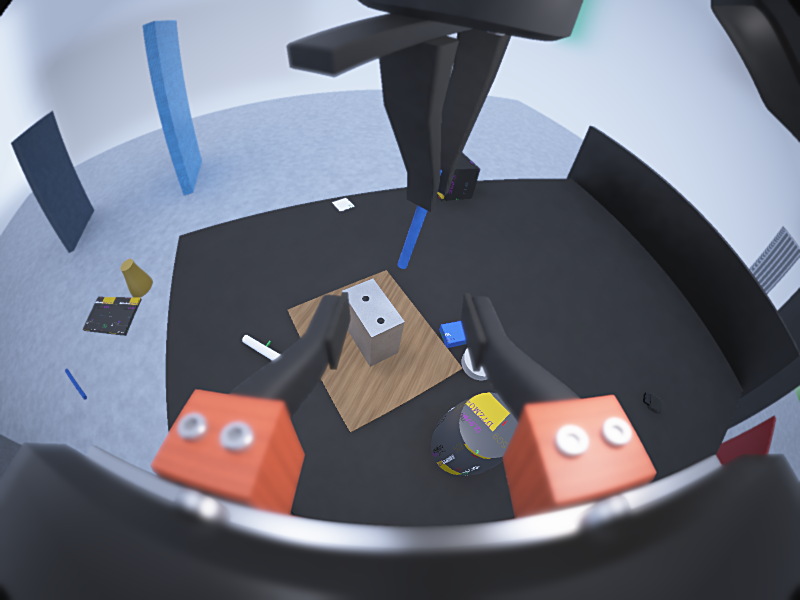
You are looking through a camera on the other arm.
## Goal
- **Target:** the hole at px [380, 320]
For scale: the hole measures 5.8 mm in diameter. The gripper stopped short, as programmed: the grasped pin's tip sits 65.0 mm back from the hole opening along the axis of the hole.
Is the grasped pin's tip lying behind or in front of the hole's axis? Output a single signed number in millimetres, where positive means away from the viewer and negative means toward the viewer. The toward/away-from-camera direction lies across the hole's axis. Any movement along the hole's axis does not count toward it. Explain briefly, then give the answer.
Leading end at (402, 265), hole at (380, 320)
Gap along the axis ≈ 65.0 mm
Pushed straight in, it lands at (392, 326)
Its miss has a component of 4.5 px toward the viewer
Scale that way ≈ 1.12 px/mm
Offset = 4.5 / 1.12 = 4.0 mm
=> -4.0
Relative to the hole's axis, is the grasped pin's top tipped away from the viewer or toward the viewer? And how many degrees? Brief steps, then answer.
Leading end at (402, 265)
30 mm back along its center line: (417, 221)
If it were straight, that would be at (408, 224)
The difference has a component of 4.9 px away from the viewer
At about 1.18 px/mm, that's 4.9 / 1.18 = 4.2 mm
Its top leans asin(4.2 / 30) = 8° that way, so its leading end points toward the viewer
=> Away, 8°
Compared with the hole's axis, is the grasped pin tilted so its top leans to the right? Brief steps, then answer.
Leading end at (402, 265)
30 mm back along its center line: (417, 221)
If it were straight, that would be at (408, 224)
The difference has a component of 8.7 px to the right
At about 1.96 px/mm, that's 8.7 / 1.96 = 4.4 mm
Its top leans asin(4.4 / 30) = 8° that way, so its leading end points to the left
=> Yes
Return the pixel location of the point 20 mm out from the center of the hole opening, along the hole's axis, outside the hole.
(382, 304)
